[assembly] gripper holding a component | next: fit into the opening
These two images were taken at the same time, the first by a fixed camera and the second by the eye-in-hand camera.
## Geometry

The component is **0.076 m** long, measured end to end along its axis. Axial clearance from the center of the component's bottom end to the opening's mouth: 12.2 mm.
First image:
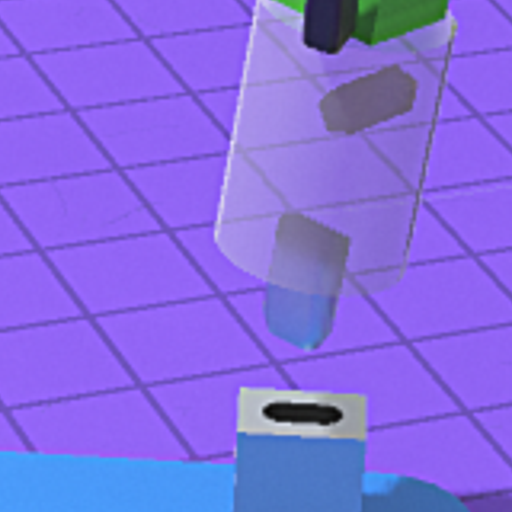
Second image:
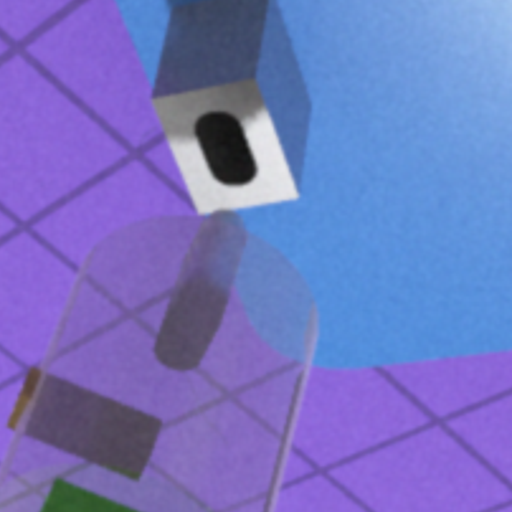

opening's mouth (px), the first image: (302, 413)
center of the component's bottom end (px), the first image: (293, 336)
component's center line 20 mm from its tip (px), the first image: (319, 206)
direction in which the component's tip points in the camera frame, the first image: [-0.17, 0.81, 0.56]
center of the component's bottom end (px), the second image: (218, 236)
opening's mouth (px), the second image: (226, 149)
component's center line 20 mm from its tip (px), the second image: (179, 357)
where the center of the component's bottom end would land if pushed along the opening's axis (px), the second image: (232, 162)
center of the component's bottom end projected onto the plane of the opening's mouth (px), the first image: (288, 413)
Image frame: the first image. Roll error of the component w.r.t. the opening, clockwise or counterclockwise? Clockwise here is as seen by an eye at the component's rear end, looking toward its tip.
clockwise
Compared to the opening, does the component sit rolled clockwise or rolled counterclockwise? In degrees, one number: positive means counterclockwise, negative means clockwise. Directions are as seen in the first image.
-38
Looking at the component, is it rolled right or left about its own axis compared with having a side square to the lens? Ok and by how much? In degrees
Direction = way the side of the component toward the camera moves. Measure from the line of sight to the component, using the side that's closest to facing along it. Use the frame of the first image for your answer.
33° left
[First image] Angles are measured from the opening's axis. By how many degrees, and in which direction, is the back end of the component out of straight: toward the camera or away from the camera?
3°, away from the camera
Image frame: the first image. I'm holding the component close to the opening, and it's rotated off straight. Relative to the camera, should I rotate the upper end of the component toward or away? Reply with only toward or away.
toward
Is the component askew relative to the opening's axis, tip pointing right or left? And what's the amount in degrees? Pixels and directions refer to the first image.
6° left
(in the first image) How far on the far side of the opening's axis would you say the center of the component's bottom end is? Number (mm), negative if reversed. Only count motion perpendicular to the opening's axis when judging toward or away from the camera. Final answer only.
-0.2
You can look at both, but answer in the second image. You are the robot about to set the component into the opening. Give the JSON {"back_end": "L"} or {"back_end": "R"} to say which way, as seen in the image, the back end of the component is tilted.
{"back_end": "L"}
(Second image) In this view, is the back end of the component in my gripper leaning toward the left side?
Yes
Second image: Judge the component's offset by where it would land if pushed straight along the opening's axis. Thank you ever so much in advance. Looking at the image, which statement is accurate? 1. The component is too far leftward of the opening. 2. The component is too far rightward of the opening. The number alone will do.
2
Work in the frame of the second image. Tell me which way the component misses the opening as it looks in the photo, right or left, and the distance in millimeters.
Right, 0.9 millimeters
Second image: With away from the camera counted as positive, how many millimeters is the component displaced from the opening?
1.7 mm
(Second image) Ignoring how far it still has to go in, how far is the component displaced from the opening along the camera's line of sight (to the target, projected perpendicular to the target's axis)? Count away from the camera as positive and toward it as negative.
+1.7 mm
